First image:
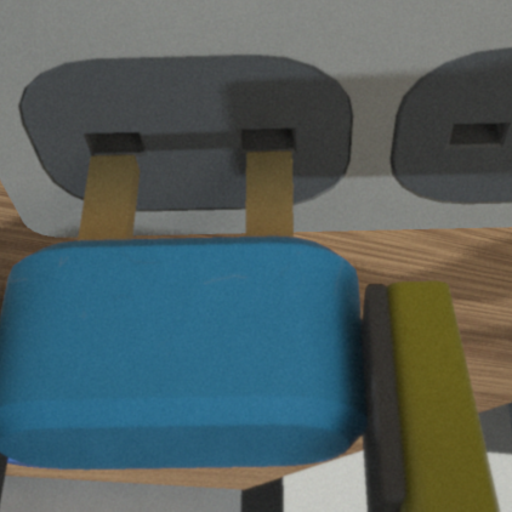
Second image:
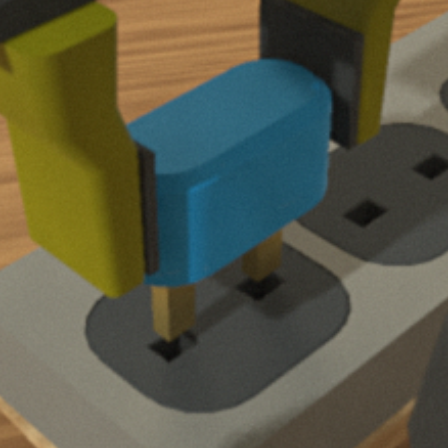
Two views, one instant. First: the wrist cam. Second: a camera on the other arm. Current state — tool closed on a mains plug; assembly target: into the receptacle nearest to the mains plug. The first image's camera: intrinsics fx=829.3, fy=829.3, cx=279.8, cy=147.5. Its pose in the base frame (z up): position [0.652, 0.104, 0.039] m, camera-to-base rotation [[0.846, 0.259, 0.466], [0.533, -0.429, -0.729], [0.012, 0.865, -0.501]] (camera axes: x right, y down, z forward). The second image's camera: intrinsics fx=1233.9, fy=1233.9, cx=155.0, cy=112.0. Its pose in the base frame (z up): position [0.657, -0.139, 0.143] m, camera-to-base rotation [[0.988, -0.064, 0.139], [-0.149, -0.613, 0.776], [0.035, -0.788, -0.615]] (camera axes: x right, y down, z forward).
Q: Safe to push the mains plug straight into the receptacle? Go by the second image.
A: Yes. It's lined up and straight, so push it straight in.
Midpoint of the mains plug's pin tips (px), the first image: (192, 159)
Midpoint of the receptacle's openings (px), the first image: (191, 143)
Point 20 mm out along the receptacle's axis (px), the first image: (183, 266)
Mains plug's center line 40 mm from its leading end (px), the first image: (174, 445)
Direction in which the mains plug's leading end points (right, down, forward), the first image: [-0.01, -0.81, 0.59]
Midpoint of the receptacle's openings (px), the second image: (218, 312)
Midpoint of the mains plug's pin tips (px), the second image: (219, 299)
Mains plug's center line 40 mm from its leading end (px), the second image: (218, 114)
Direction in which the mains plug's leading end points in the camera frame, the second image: [0.03, 0.83, 0.56]
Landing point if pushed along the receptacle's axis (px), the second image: (219, 311)
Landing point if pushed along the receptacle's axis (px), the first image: (193, 142)
